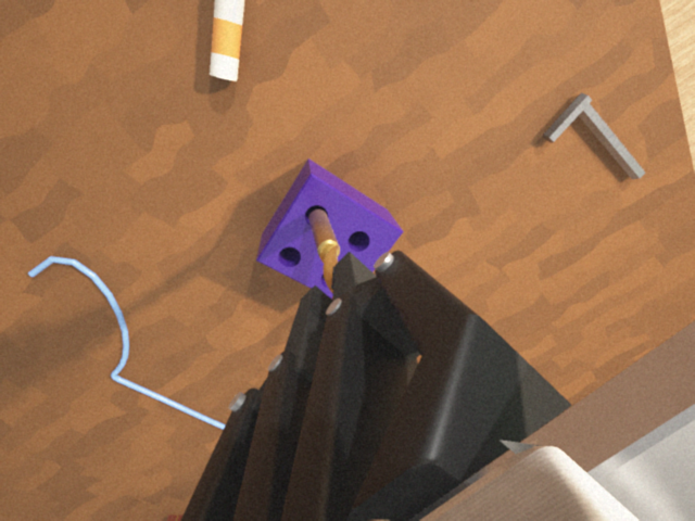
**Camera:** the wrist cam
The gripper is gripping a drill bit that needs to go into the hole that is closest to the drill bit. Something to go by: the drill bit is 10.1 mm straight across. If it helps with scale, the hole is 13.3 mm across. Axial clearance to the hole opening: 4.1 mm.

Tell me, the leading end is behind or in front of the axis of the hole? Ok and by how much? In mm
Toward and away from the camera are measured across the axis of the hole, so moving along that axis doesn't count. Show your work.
Leading end at (318, 217), hole at (316, 216)
Gap along the axis ≈ 4.1 mm
Pushed straight in, it lands at (317, 215)
Its miss has a component of 0.9 px toward the viewer
Scale that way ≈ 1.68 px/mm
Offset = 0.9 / 1.68 = 0.5 mm
Answer: in front, 0.5 mm
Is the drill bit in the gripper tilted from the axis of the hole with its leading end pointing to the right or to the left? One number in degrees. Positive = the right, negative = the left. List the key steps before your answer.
Leading end at (318, 217)
50 mm back along its center line: (330, 254)
If it were straight, that would be at (324, 256)
The difference has a component of 5.7 px to the right
At about 2.31 px/mm, that's 5.7 / 2.31 = 2.5 mm
Its rear end leans asin(2.5 / 50) = 3° that way, so its leading end points to the left
Answer: -3
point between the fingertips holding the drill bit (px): (343, 292)
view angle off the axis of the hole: 19°
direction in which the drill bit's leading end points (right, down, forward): [-0.17, -0.42, 0.89]
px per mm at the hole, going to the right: 1.8
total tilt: 3°
